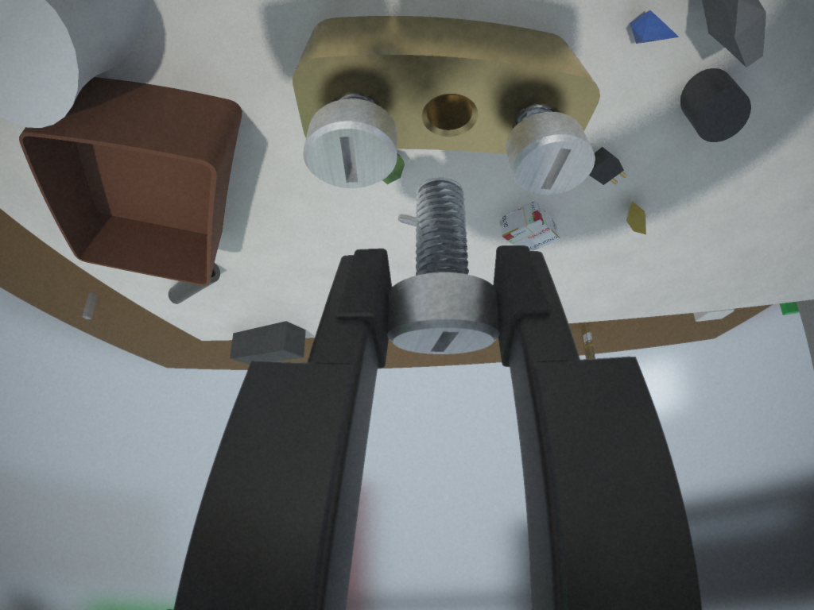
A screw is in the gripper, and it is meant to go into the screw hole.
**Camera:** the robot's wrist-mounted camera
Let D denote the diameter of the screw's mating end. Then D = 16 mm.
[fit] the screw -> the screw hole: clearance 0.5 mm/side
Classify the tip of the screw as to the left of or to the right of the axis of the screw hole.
Left
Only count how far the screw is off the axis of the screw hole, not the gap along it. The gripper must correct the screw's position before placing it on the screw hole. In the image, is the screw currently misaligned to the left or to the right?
To the left
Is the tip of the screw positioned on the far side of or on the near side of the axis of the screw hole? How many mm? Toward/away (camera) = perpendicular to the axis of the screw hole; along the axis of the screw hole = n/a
8 mm to the far side
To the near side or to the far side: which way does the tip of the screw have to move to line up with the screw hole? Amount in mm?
8 mm to the near side
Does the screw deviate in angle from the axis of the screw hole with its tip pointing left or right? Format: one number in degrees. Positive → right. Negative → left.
3
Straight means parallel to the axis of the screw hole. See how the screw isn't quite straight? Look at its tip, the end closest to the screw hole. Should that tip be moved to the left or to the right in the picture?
Left
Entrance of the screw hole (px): (450, 116)
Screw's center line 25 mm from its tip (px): (441, 256)
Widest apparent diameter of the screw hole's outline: 46 px
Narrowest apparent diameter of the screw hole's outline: 35 px
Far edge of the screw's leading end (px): (441, 204)
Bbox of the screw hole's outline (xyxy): [427, 97, 473, 133]
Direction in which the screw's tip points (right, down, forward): [0.02, -0.93, 0.36]
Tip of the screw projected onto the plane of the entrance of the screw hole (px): (433, 133)
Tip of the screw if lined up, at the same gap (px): (459, 172)
